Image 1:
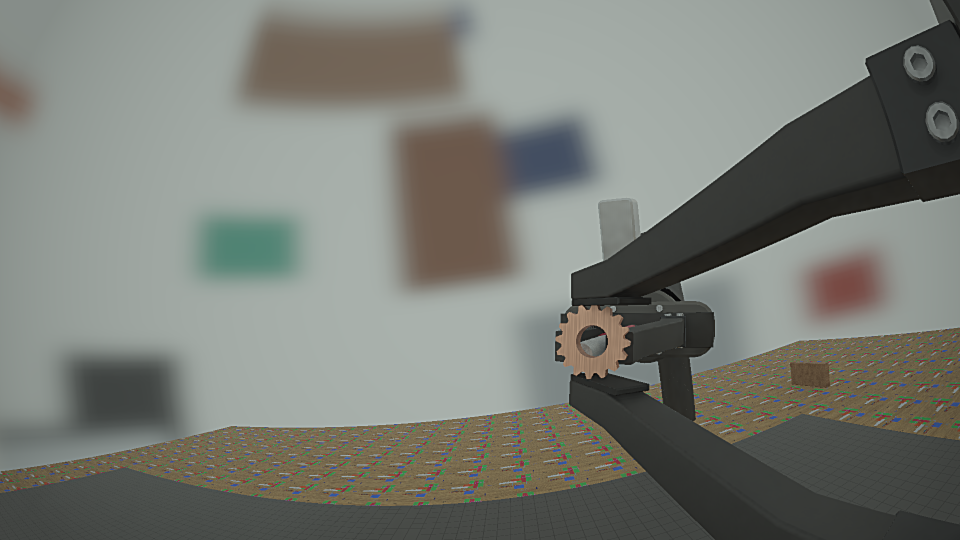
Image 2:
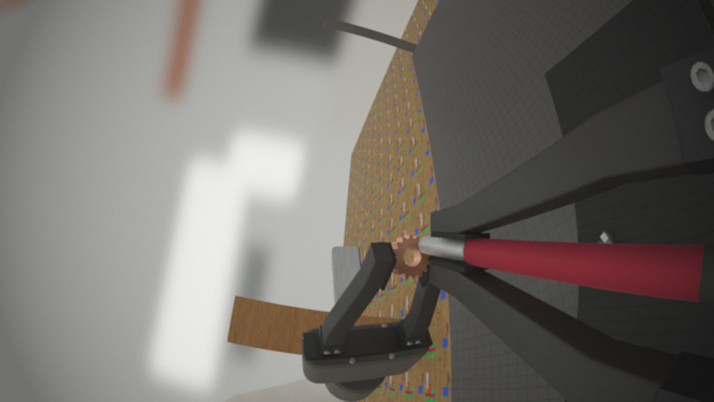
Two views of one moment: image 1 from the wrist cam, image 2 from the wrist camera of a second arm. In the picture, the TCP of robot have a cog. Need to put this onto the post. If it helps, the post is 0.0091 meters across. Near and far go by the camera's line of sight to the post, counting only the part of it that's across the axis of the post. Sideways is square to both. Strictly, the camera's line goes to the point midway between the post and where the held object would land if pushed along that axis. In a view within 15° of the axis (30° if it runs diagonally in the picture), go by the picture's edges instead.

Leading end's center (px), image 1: (595, 340)
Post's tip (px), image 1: (578, 356)
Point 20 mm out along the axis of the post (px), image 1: (558, 364)
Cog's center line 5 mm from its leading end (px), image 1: (593, 341)
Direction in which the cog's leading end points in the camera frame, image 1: [0.44, 0.13, 0.89]
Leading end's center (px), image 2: (412, 257)
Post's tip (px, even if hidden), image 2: (424, 244)
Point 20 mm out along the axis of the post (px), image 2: (409, 242)
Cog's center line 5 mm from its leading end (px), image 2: (408, 257)
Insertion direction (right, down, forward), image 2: [0.23, -0.06, -0.97]
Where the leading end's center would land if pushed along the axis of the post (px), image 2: (414, 257)
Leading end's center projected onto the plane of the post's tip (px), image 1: (597, 340)
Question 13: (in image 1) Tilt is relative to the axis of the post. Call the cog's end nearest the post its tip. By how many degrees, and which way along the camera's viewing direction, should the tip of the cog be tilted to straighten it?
6° toward the camera
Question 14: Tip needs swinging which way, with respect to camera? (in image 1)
Toward the camera.
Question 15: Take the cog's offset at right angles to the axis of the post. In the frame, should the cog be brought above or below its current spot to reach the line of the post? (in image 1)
Below
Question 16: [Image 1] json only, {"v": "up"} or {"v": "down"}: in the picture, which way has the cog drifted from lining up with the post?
{"v": "up"}
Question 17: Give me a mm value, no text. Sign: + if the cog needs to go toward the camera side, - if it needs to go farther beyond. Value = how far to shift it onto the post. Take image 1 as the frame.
-8.2
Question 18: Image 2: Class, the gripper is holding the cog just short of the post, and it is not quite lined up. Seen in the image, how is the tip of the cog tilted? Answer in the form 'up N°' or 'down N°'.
up 6°
